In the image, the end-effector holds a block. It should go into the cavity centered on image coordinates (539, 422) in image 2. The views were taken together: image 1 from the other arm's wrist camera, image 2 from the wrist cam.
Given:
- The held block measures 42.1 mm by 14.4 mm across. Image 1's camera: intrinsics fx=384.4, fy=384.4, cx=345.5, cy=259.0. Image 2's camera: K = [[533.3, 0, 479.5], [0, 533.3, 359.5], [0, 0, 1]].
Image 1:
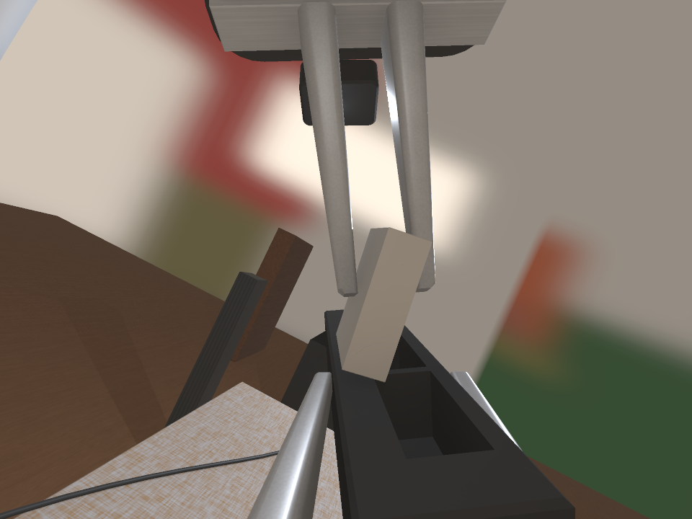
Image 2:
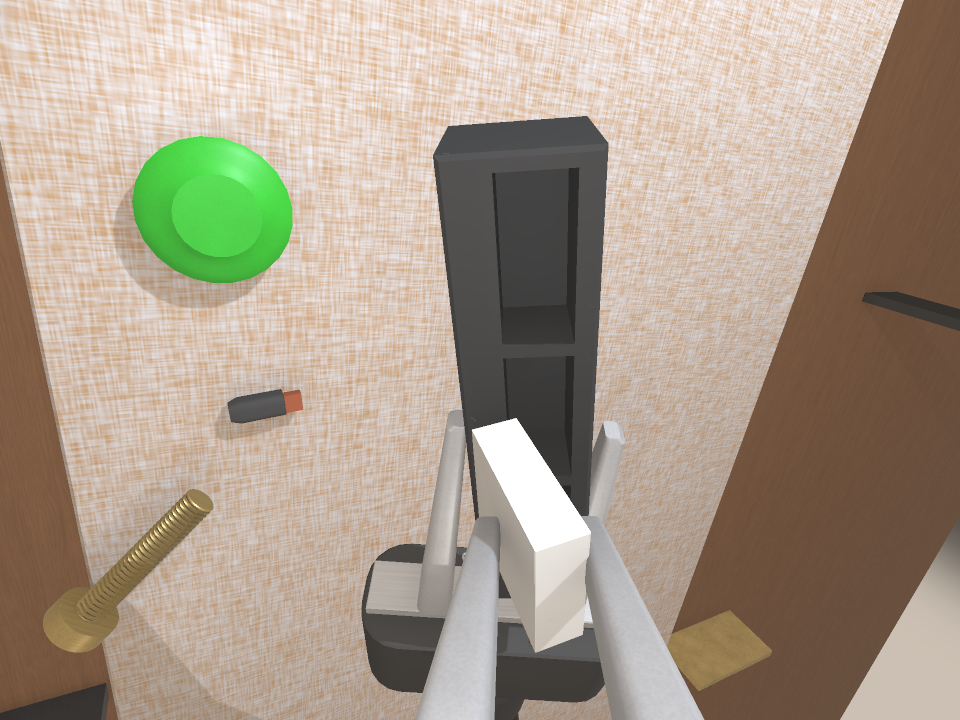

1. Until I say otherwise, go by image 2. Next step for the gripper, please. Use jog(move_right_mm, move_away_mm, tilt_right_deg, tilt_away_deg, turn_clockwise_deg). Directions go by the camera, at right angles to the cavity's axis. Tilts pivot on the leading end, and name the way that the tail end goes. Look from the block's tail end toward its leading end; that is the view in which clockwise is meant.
jog(14.0, -18.0, -21, 1, -1)
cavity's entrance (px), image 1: (386, 347)
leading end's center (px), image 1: (356, 355)
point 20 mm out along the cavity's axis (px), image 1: (384, 300)
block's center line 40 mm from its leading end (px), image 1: (391, 252)
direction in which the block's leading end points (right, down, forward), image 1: [-0.31, 0.95, 0.05]
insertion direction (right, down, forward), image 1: [0.05, 0.99, 0.09]
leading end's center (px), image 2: (496, 474)
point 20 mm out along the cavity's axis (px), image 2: (543, 468)
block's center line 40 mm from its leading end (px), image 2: (549, 574)
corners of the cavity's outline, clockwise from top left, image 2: (503, 358), (574, 355), (571, 476), (510, 478)
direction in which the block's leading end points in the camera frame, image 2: [-0.32, -0.49, 0.81]
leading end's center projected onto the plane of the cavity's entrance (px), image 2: (497, 465)
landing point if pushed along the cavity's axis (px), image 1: (357, 366)

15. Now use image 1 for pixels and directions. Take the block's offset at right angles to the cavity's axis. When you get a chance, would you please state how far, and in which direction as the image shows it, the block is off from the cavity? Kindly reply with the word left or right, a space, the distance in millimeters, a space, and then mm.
left 11.7 mm

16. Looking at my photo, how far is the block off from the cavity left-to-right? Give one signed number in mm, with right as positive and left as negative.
-11.7 mm
